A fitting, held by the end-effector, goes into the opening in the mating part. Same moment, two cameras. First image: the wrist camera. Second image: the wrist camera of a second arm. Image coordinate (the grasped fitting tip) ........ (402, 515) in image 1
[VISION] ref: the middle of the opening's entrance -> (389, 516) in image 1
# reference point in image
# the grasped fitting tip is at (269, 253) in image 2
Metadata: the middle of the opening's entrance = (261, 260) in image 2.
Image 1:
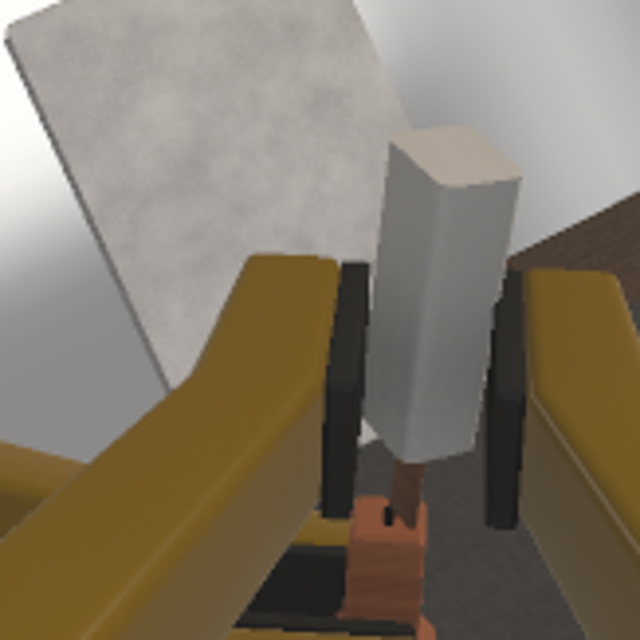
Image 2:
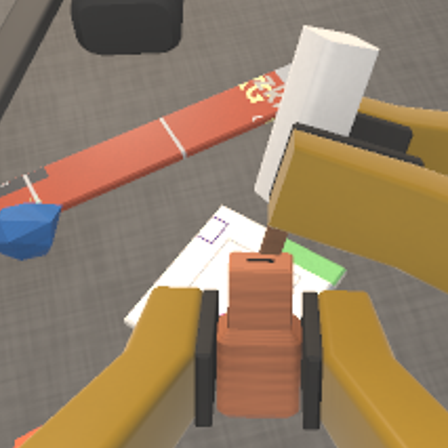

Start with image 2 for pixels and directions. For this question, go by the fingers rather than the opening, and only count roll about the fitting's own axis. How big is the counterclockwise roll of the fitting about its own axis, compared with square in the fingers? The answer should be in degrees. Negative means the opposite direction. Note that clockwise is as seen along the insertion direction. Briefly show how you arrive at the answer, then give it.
Across its tip, its midline runs from (259, 253) to (280, 254)
Square in the fingers, that would run from (257, 250) to (282, 257)
So it's rolled about 31° counterclockwise
Answer: 31
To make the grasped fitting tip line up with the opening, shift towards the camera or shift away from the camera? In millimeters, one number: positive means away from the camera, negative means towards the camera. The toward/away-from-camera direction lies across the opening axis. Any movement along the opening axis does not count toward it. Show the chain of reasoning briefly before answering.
Image 2: tip at (269, 253), opening at (261, 260)
Image 1: tip at (402, 515), opening at (389, 516)
Let g be the gap along the axis, d the offset away from image 2's camera, and s the offset to the right in image 2
s ≈ 1.2 mm
In image 2 it looks 1.0 mm out along the axis: 0.89 g + 0.45 d = 1.0
In image 1 it looks 1.0 mm across the axis (right is positive): 1.0 d - 0.01 s = 1.0
Solving: g = 0.6 mm, d = 1.0 mm
Answer: -1.0
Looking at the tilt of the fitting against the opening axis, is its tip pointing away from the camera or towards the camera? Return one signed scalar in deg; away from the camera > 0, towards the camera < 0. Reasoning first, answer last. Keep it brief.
If it were straight, the fitting would be seen about 64° from end-on
It's seen about 68° from end-on
Its tail end leans 68 - 64 = 4° away from the camera, so its tip points towards the camera
Answer: -4
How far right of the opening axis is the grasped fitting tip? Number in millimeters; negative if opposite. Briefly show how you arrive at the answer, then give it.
Tip at (269, 253), opening at (261, 260)
Gap along the axis ≈ 0.6 mm
Pushed straight in, it lands at (269, 257)
Its miss has a component of 8.7 px right
Scale that way ≈ 7.17 px/mm
Offset = 8.7 / 7.17 = 1.2 mm
Answer: 1.2
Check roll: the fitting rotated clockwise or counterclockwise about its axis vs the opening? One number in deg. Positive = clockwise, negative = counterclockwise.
-32
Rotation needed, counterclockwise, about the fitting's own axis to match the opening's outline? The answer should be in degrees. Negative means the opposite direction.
-32
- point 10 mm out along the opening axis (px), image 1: (397, 394)
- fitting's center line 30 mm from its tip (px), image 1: (452, 178)
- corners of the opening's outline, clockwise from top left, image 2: (246, 258), (275, 259), (275, 262), (246, 261)
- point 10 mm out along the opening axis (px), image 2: (262, 194)
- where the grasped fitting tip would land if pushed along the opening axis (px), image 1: (401, 522)
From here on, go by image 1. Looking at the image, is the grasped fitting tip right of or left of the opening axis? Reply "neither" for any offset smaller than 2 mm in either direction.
neither
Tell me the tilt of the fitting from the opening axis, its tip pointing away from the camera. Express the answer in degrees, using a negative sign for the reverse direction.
16
